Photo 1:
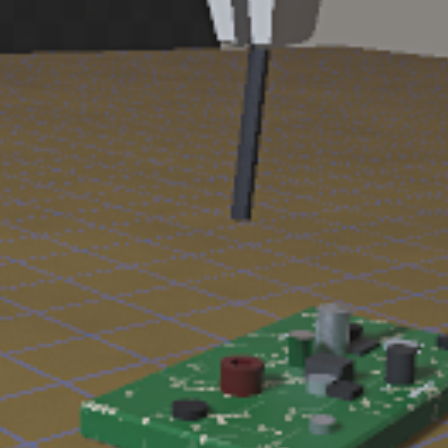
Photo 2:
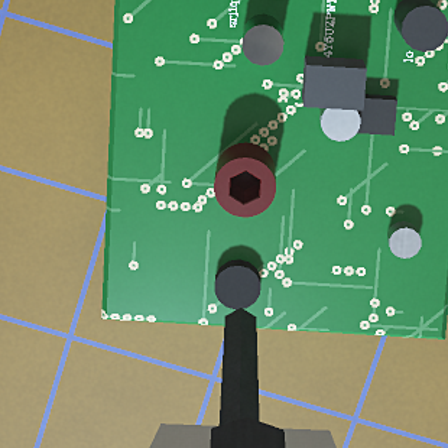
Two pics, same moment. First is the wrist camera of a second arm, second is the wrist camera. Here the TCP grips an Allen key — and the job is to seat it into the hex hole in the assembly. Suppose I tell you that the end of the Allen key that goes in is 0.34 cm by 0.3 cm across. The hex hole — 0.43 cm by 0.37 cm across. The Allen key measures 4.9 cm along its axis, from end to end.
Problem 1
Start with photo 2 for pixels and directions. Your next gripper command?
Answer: Tilt the Allen key's back end 7.5° away from the viewer, pivoting on its tip. Shift the Allen key 2.1 mm toward the viewer. Then push it straight in.
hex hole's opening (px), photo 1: (242, 362)
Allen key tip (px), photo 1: (240, 220)
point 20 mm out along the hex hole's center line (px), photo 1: (245, 253)
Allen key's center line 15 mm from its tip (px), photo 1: (250, 131)
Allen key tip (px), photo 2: (240, 324)
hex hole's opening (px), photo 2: (245, 187)
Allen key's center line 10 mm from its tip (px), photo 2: (239, 378)
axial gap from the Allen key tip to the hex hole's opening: 26.2 mm
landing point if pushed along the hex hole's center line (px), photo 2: (245, 204)
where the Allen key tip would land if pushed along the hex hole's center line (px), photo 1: (235, 365)

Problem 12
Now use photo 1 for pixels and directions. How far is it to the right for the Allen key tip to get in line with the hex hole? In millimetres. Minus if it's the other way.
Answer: 1.1

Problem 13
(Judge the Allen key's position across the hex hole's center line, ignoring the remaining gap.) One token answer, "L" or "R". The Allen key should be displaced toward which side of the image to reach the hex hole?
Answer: R
